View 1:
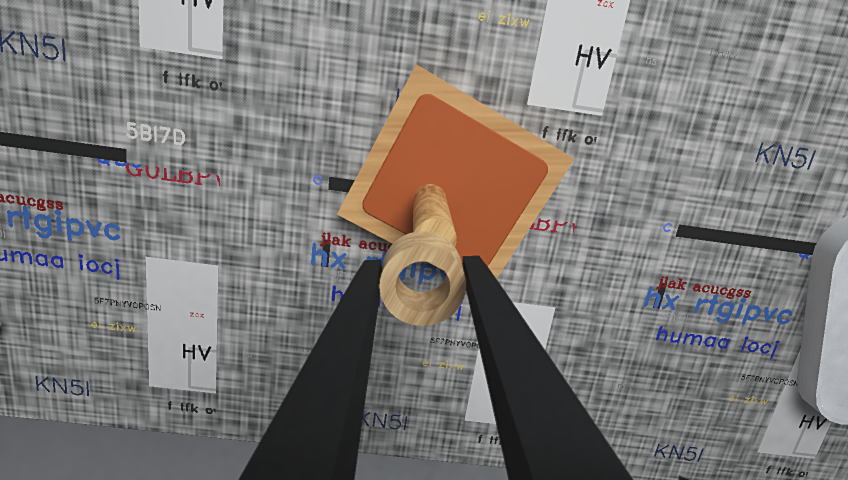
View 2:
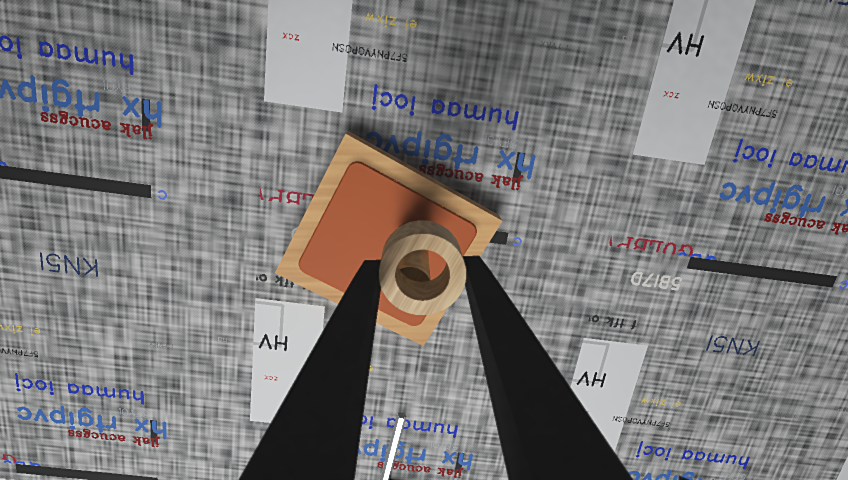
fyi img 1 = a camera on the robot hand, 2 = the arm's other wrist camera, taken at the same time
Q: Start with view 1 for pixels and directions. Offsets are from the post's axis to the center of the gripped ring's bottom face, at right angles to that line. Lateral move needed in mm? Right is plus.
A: 5.6 mm

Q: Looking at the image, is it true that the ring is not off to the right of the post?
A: Yes

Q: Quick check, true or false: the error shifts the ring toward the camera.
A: False
